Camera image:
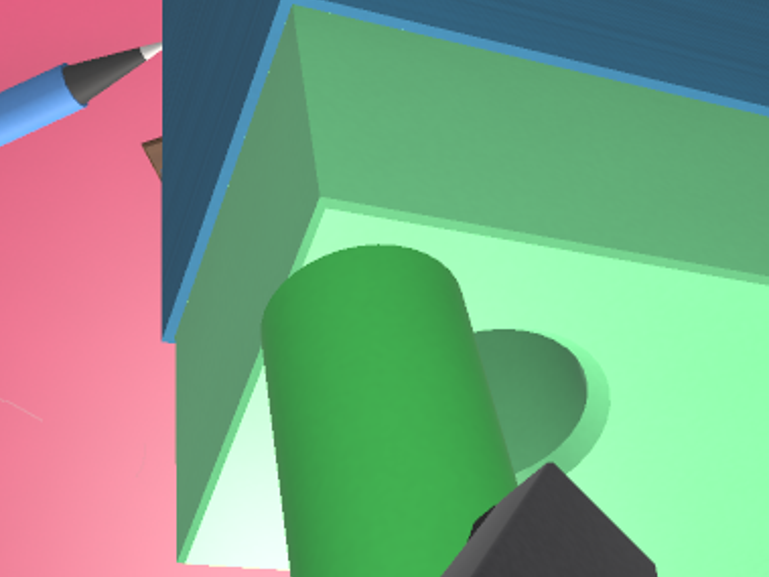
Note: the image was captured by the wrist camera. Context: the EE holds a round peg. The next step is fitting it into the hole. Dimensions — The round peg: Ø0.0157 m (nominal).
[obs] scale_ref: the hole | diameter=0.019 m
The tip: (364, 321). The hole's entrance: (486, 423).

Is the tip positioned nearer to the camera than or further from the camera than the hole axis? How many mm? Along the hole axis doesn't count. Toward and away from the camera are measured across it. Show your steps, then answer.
Tip at (364, 321), hole at (486, 423)
Gap along the axis ≈ 1.8 mm
Pushed straight in, it lands at (361, 306)
Its miss has a component of 143.4 px nearer to the camera
Scale that way ≈ 8.6 px/mm
Offset = 143.4 / 8.6 = 16.7 mm
Answer: Nearer, 16.7 mm
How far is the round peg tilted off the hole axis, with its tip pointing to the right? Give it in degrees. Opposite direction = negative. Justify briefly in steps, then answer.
Tip at (364, 321)
20 mm back along its center line: (407, 529)
If it were straight, that would be at (398, 524)
The difference has a component of 7.9 px to the right
At about 15.31 px/mm, that's 7.9 / 15.31 = 0.5 mm
Its tail end leans asin(0.5 / 20) = 1° that way, so its tip points to the left
Answer: -1
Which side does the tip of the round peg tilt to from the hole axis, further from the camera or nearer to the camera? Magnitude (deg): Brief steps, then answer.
If it were straight, the round peg would be seen about 43° from end-on
It's seen about 45° from end-on
Its tail end leans 45 - 43 = 2° further from the camera, so its tip points nearer to the camera
Answer: Nearer, 2 deg
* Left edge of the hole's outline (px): (378, 450)
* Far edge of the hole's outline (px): (499, 494)
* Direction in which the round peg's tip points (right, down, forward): [-0.29, -0.57, 0.77]
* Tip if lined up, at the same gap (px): (490, 438)
